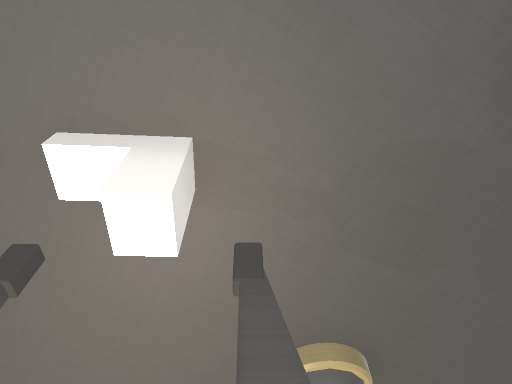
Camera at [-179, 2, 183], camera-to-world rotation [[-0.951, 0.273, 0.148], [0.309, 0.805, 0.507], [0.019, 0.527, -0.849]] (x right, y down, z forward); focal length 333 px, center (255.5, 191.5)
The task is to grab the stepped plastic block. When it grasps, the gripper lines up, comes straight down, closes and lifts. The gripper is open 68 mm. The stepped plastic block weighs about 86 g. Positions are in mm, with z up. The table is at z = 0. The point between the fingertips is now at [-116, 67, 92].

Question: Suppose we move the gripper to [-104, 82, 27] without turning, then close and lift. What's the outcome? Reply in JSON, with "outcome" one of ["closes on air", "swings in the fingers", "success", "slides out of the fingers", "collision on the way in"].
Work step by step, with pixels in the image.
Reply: Open fingertips: [104, 196] and [228, 195]
Their height above the table: 27 mm
Way in: clear.
The fingers overlap it by 35 mm from their tips.
Width at the pads: 30 mm
Once gripped, the pads press on it head-on.
Weight: about 86 g
Center of mass: [138, 183], 14 mm horizontally from the middle of where it's gripped
The pads can hold that.
Answer: {"outcome": "success"}

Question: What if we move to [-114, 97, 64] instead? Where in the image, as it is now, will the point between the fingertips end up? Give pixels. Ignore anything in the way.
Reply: [183, 256]

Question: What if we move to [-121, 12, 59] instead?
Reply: [105, 74]

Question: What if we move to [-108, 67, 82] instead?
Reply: [129, 237]

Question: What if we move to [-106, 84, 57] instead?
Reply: [160, 232]

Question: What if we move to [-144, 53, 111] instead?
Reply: [187, 238]

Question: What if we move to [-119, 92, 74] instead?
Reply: [184, 262]

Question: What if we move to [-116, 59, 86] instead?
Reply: [133, 223]
